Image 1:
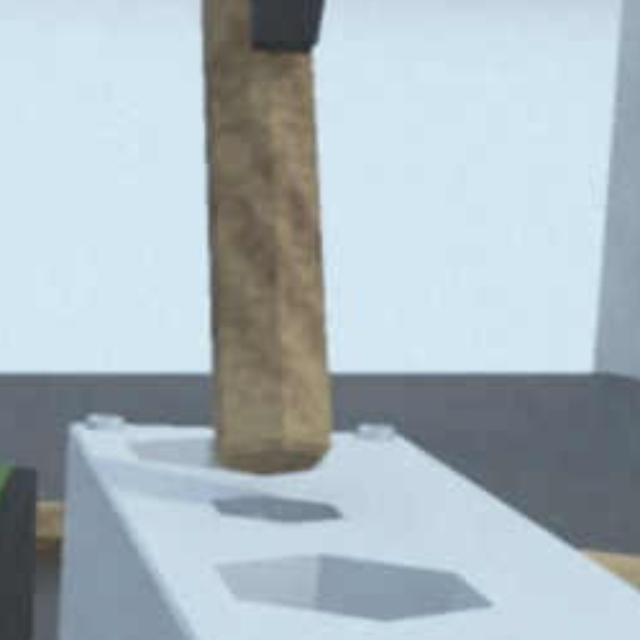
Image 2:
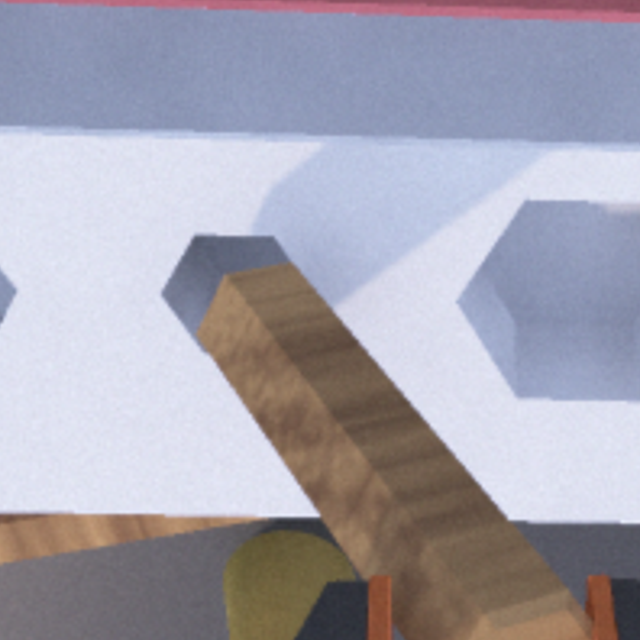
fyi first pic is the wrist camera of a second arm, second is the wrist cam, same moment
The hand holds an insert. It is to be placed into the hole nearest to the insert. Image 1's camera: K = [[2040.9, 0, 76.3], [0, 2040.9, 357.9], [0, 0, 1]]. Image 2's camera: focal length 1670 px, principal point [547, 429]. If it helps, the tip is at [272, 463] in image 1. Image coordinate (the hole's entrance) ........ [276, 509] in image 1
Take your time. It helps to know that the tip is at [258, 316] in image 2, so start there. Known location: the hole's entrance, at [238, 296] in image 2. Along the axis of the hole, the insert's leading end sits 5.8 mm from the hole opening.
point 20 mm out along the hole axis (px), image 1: [285, 363]
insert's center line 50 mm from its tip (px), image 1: [260, 131]
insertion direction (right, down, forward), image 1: [-0.05, 0.99, 0.12]
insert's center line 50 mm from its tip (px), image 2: [421, 530]
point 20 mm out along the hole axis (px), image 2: [216, 377]
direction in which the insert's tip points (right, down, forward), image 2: [-0.46, -0.49, 0.74]
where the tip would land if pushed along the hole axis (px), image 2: [264, 294]
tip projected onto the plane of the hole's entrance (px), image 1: [270, 504]
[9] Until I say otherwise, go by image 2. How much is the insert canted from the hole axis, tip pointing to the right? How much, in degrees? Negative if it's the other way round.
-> -25
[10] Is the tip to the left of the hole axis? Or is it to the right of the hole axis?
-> right
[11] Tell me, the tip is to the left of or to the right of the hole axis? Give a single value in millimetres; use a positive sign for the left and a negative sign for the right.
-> -3.1
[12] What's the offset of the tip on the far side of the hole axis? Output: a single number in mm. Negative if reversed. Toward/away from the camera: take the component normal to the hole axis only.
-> -1.1
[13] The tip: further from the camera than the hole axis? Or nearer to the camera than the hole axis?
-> nearer
